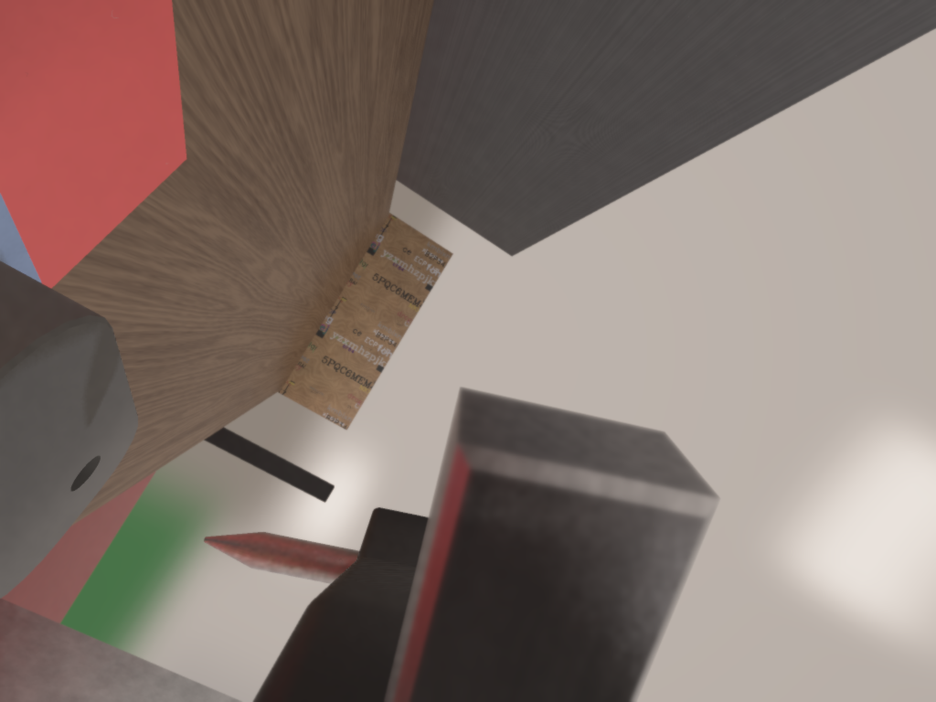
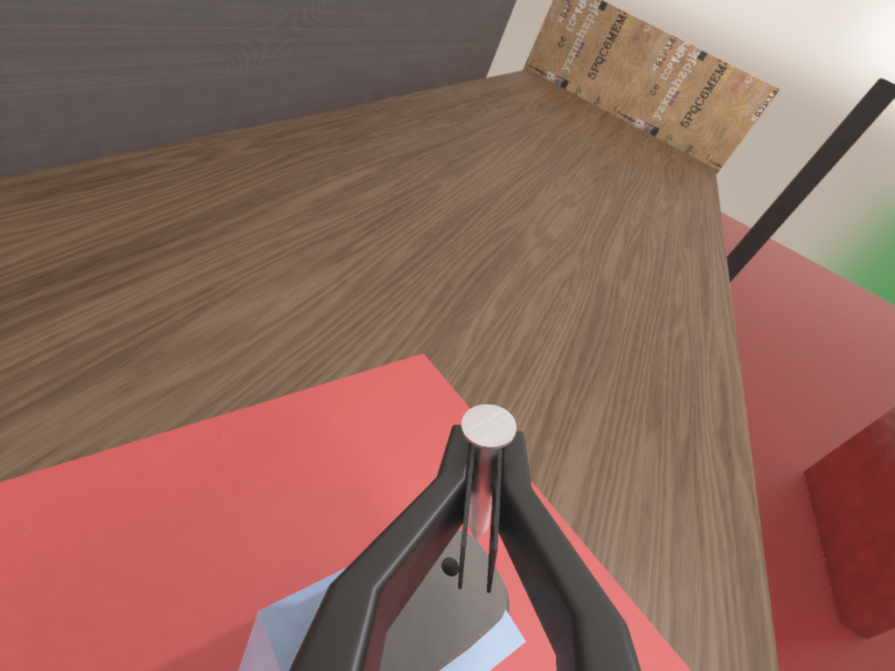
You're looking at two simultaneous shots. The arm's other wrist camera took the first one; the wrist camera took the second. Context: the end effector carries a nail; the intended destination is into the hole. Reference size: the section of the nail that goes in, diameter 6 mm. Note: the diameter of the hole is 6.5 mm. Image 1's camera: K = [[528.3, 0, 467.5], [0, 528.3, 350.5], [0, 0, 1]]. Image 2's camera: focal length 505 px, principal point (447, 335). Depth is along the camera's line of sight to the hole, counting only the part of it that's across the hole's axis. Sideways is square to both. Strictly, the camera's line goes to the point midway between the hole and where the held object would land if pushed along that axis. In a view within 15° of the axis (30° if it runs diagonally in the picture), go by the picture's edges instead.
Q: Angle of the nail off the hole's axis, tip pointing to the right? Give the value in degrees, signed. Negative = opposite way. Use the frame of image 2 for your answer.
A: 15.8
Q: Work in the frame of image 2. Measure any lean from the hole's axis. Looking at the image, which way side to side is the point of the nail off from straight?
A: Right
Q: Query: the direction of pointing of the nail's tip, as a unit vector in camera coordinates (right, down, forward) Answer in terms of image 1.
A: [-0.97, -0.22, -0.06]
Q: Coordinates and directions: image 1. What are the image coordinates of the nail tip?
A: (204, 539)
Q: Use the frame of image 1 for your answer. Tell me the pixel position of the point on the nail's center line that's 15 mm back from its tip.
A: (292, 556)
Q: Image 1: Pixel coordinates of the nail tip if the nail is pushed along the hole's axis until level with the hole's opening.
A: (79, 479)
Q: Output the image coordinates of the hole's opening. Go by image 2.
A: (450, 566)
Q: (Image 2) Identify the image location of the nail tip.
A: (476, 540)
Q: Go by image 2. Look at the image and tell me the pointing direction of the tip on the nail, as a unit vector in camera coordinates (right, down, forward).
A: [-0.02, 0.77, 0.64]
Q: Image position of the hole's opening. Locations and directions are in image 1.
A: (86, 473)
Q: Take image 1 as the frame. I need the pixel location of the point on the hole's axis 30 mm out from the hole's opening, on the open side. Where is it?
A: (252, 553)
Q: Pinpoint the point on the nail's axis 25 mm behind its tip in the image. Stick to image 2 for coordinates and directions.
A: (481, 494)
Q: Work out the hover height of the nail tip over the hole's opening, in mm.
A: 21.9
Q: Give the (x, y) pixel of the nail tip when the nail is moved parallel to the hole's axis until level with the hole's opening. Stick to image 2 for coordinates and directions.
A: (451, 570)
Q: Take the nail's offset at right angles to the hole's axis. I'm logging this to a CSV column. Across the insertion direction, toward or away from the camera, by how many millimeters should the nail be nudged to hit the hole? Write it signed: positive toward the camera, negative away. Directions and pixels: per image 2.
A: -0.8
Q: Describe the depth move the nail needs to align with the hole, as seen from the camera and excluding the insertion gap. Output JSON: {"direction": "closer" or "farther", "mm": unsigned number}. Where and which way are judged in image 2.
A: {"direction": "farther", "mm": 0.8}
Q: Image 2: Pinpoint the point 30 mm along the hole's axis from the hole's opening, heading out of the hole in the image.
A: (486, 523)
